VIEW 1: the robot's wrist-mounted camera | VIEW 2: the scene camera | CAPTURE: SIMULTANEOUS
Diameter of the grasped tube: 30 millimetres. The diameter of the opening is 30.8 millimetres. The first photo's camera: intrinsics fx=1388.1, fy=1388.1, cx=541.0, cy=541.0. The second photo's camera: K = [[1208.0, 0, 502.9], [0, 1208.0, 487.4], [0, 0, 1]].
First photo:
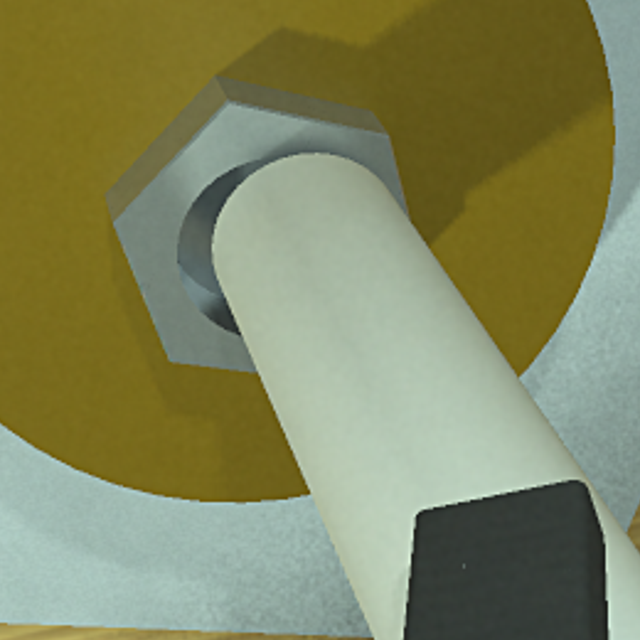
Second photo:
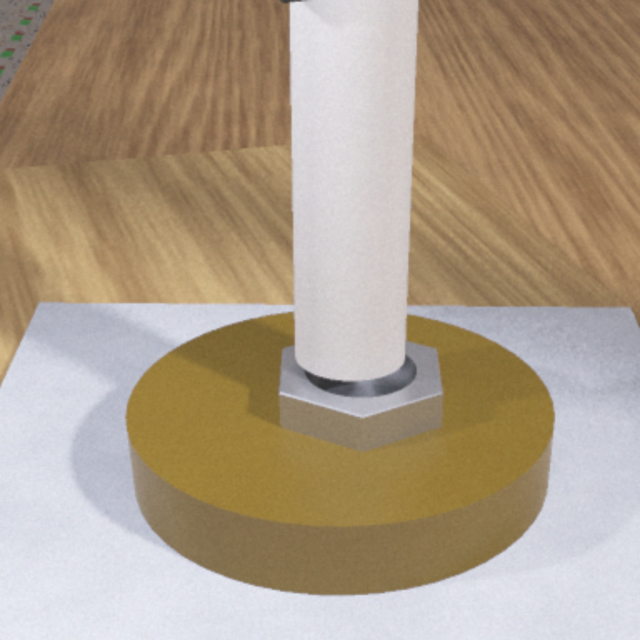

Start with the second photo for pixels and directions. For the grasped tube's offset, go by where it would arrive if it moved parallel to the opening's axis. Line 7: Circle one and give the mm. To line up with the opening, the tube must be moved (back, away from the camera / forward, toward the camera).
Forward, toward the camera, 3.9 mm
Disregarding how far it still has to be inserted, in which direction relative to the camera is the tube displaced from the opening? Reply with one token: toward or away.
away
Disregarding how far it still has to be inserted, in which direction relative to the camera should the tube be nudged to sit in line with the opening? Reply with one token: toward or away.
toward
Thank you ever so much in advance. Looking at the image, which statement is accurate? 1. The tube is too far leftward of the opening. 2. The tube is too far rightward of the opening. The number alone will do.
1
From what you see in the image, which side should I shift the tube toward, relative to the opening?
The right
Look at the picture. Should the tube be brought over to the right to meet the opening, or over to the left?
right
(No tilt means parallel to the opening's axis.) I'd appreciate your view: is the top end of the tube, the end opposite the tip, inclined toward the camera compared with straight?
No
